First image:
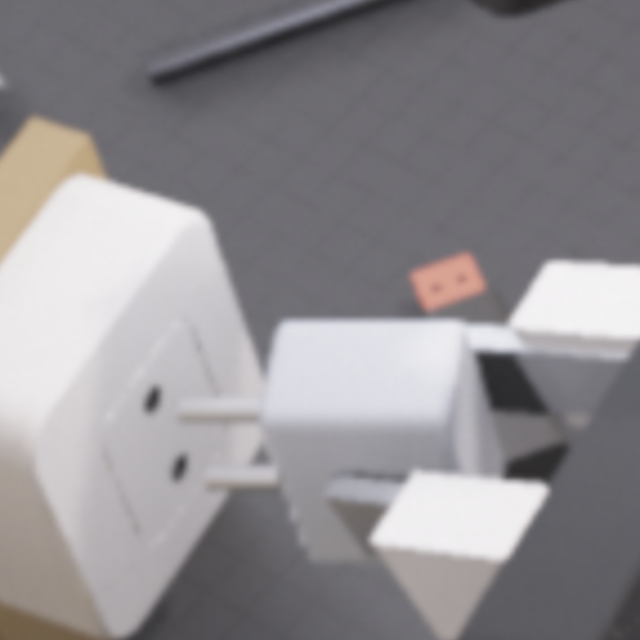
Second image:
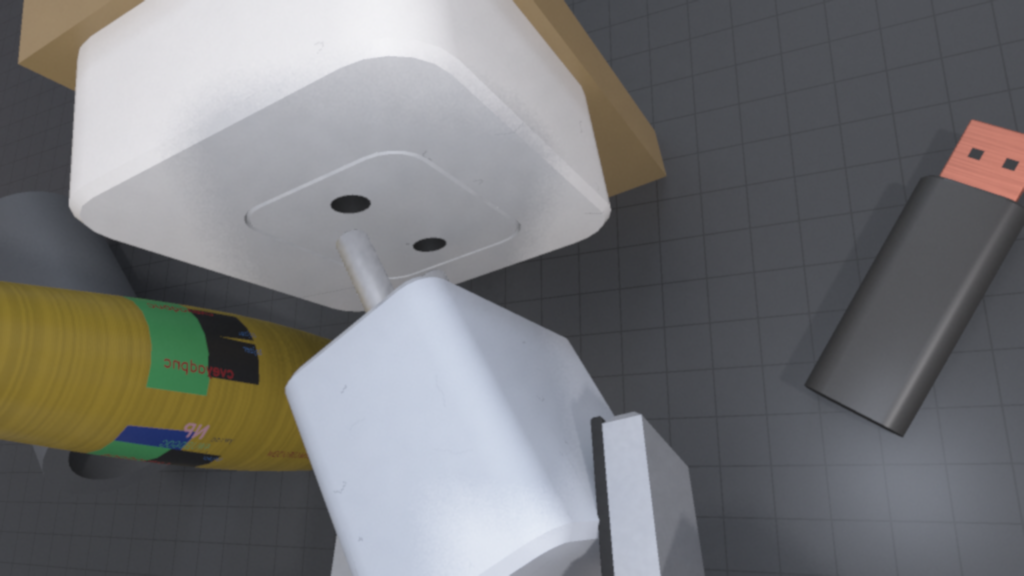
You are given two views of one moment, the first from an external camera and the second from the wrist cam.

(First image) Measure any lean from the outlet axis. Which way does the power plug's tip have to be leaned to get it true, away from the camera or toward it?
Away

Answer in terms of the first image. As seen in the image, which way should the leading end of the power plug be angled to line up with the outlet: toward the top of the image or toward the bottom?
top
